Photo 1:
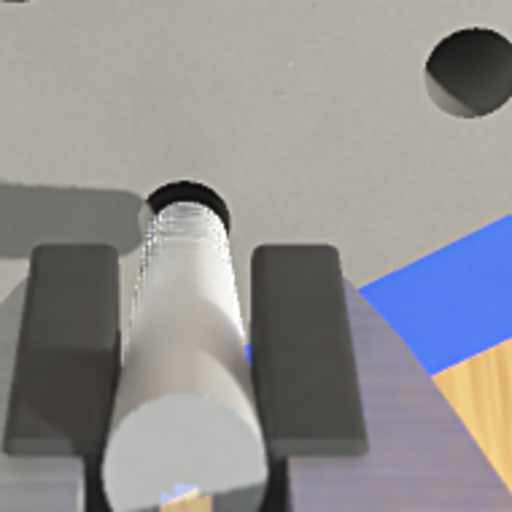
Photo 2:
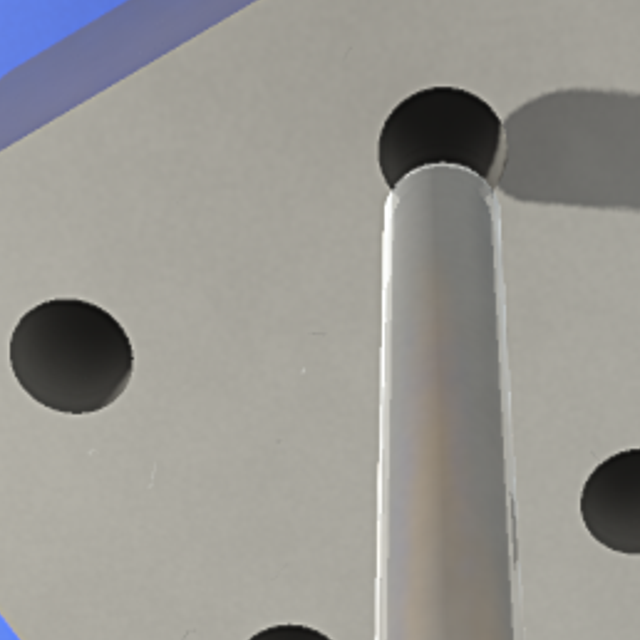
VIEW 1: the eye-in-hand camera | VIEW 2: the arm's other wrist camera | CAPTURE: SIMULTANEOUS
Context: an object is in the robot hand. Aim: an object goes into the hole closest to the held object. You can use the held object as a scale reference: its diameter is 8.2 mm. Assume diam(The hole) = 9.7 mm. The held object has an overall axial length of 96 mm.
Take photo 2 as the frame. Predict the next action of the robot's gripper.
Swing the object's tail end 20° toward the top of the picture, pivoting on its tip. Move the object 1.9 mm toward the top of the picture. Then guide it straight in.

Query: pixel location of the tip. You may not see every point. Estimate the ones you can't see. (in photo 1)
(185, 241)

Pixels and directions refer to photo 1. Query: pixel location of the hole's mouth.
(184, 222)

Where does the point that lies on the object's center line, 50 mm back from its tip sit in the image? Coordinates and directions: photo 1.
(185, 323)

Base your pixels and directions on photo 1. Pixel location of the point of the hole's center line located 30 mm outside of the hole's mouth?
(184, 369)

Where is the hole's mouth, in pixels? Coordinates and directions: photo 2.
(442, 151)

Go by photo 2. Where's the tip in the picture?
(442, 206)

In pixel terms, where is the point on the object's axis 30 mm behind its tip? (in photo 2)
(447, 511)

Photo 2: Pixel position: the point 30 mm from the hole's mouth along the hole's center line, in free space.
(451, 280)

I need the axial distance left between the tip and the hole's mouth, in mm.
7.9 mm

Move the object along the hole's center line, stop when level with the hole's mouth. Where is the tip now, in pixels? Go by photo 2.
(440, 176)

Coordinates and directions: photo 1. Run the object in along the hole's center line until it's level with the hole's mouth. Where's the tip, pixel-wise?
(185, 206)
